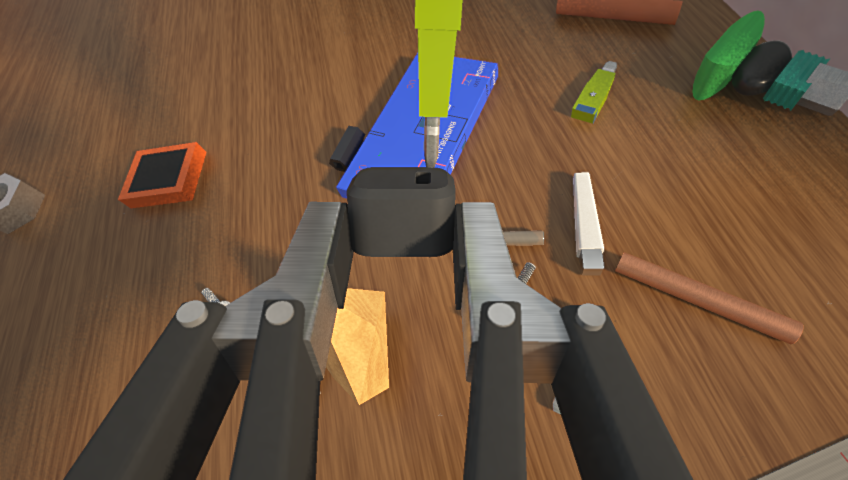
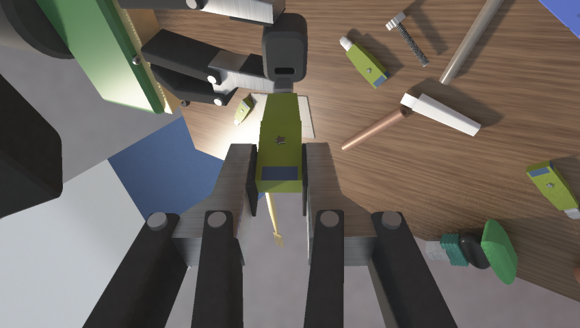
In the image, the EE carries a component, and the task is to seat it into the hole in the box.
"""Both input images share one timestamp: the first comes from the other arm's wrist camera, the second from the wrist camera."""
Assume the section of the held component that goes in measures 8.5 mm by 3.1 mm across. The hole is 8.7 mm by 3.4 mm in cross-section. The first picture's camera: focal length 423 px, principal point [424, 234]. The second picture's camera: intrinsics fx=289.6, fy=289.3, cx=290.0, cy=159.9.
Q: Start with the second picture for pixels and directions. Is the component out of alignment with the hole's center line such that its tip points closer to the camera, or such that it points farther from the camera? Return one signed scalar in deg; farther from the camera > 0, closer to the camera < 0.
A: -2

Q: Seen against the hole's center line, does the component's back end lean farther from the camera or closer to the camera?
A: Farther

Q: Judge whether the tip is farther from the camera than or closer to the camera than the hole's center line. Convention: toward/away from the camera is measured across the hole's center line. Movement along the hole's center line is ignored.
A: Farther

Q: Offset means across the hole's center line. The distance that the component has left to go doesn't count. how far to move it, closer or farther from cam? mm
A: closer, 2 mm
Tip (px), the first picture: [430, 163]
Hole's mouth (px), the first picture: [422, 177]
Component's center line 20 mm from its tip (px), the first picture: [434, 70]
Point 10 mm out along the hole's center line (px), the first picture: [422, 134]
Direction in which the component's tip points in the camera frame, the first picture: [-0.04, 0.89, 0.45]
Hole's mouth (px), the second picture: [284, 71]
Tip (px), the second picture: [283, 79]
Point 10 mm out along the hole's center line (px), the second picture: [284, 86]
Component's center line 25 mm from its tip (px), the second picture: [281, 122]
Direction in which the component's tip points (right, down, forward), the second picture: [0.01, -0.83, 0.56]
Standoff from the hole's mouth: 3 mm
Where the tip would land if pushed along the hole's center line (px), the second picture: [283, 74]
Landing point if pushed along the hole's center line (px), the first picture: [430, 178]

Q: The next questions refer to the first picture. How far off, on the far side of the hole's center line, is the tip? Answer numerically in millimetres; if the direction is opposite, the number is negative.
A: 0

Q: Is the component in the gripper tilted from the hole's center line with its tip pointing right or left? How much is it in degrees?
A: 2° left
